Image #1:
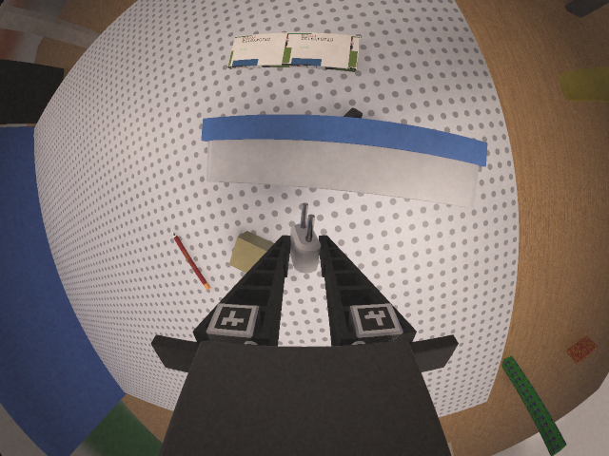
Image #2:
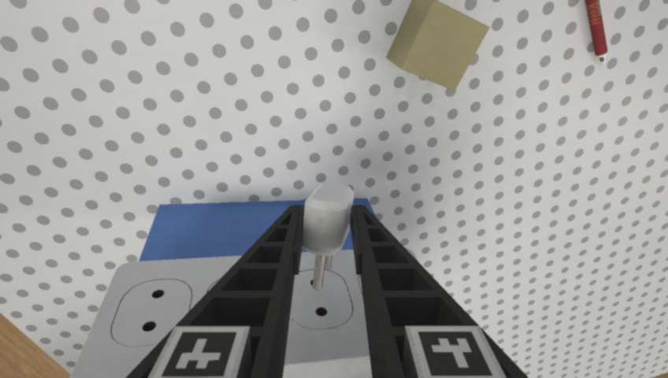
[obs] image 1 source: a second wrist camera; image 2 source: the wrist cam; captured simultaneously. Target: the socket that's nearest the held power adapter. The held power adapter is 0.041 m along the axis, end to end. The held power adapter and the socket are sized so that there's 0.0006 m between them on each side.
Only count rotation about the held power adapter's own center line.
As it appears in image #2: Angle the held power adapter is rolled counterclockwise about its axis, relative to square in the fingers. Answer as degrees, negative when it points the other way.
-11.7
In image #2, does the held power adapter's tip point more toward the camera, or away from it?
away
